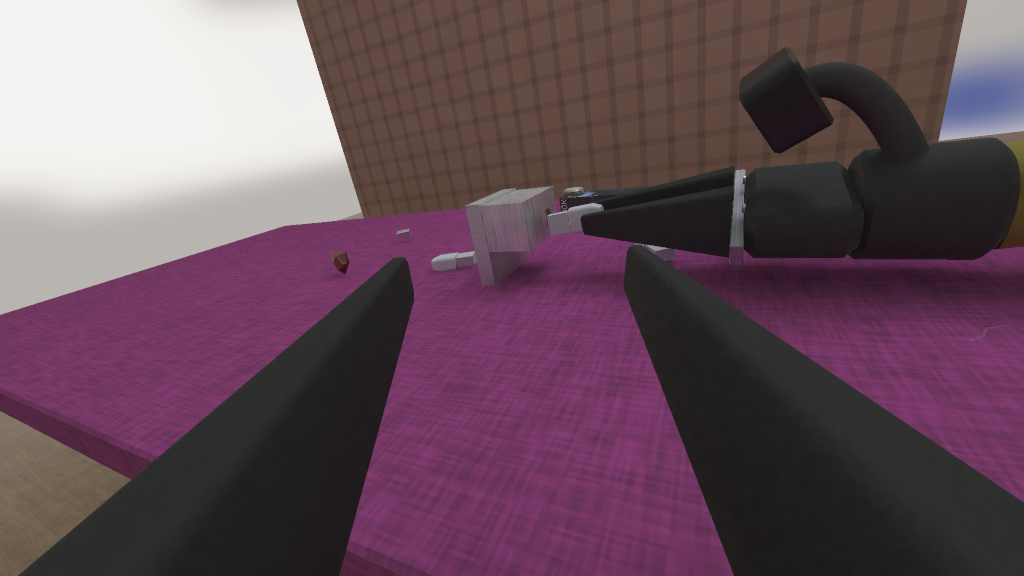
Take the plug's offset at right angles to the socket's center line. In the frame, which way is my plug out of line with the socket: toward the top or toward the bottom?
bottom
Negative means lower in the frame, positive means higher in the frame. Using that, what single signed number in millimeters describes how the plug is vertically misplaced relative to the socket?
-4.7 mm
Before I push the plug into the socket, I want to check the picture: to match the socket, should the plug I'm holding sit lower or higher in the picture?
higher
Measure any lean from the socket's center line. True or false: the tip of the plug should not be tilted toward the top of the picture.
False
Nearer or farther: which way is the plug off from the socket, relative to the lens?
Nearer
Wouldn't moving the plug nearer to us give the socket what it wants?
No
